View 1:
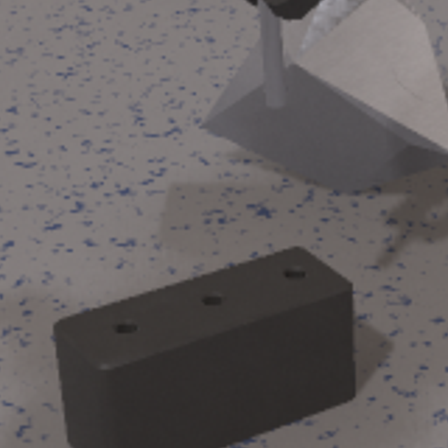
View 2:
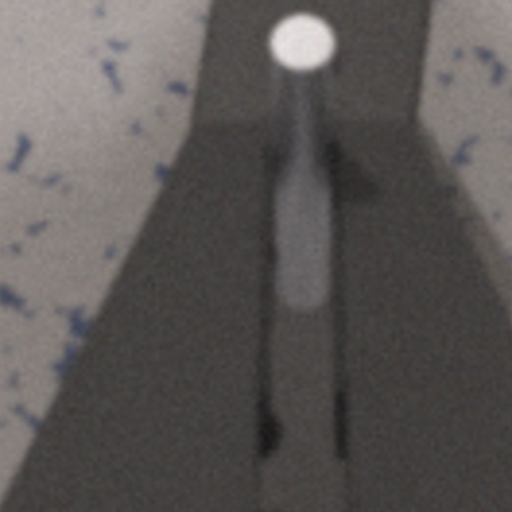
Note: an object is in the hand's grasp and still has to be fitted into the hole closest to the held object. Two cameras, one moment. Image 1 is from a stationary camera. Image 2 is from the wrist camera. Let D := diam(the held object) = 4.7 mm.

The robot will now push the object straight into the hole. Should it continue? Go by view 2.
No. Tilt the object's upper end 3° toward the camera, pivoting on its tip. Shift the object 4.2 mm left. Then push it straight in.
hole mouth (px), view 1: (295, 273)
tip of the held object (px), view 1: (276, 103)
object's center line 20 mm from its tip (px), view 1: (270, 20)
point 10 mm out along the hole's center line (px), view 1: (294, 235)
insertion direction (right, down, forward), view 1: [-0.04, 0.84, 0.54]
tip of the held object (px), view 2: (302, 287)
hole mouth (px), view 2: (257, 432)
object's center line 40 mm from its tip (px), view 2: (302, 76)
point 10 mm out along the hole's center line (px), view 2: (257, 402)
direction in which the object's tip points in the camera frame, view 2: [0.00, 0.46, 0.89]
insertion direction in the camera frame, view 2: [-0.02, 0.41, 0.91]
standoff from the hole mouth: 42.3 mm
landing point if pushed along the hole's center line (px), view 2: (296, 433)
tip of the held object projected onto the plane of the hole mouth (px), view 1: (284, 266)
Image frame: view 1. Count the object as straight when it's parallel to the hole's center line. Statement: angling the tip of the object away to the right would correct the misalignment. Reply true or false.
false
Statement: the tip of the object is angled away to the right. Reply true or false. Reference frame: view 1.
true
